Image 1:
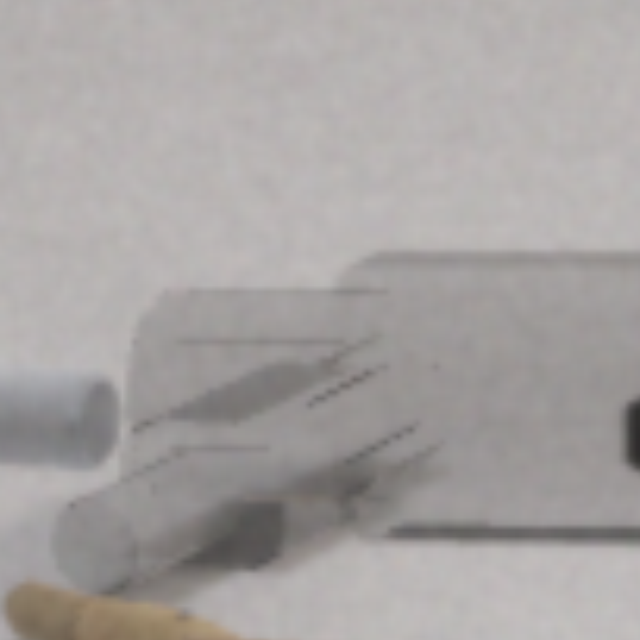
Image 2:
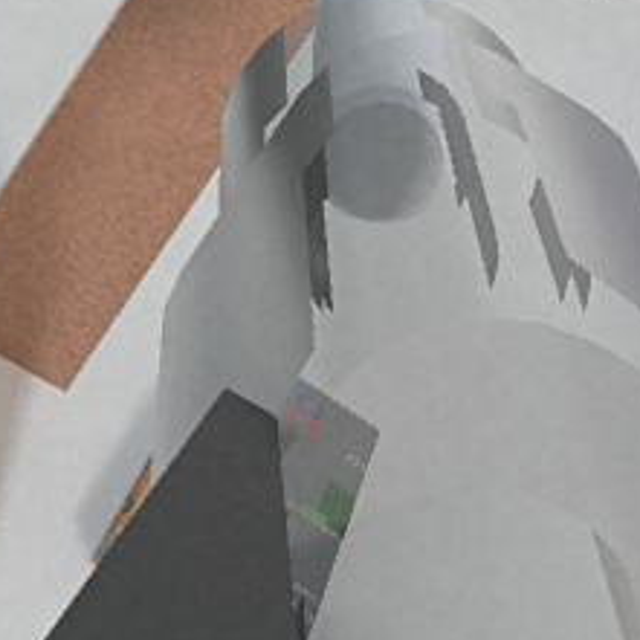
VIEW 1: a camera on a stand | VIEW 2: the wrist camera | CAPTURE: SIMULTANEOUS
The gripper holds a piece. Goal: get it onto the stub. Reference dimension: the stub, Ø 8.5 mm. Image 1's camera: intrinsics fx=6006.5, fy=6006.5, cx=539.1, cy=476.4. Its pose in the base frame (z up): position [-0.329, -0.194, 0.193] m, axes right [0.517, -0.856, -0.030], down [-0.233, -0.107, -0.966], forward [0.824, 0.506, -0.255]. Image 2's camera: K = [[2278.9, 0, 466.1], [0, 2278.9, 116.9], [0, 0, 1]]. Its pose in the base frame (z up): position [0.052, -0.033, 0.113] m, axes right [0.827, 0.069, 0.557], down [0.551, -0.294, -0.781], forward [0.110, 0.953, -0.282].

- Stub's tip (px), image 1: (101, 421)
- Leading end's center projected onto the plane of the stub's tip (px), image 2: (380, 92)
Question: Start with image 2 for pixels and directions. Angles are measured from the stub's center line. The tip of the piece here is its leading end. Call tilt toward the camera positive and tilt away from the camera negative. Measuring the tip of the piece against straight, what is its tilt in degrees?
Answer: -2°
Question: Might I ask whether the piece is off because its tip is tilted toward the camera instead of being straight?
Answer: No
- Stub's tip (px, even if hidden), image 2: (382, 159)
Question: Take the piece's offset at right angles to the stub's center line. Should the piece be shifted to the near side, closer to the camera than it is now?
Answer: No
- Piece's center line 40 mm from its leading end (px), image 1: (624, 398)
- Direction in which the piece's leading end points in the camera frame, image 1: [-0.92, -0.01, 0.39]
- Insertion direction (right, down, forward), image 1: [-0.92, -0.07, 0.39]
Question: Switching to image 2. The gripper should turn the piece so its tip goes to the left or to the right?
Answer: So the tip goes to the right.
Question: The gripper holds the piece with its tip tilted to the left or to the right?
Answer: The tip is tilted to the left.
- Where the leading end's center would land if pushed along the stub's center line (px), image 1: (87, 388)
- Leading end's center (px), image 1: (171, 394)
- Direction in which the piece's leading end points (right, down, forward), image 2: [-0.09, -0.33, 0.94]
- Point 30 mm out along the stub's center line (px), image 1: (431, 447)
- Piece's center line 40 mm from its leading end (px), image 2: (444, 514)
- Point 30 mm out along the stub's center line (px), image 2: (389, 416)
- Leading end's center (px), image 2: (382, 144)
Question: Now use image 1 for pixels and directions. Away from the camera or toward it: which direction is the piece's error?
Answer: Toward the camera.
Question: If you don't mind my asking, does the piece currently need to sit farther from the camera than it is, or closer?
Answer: farther
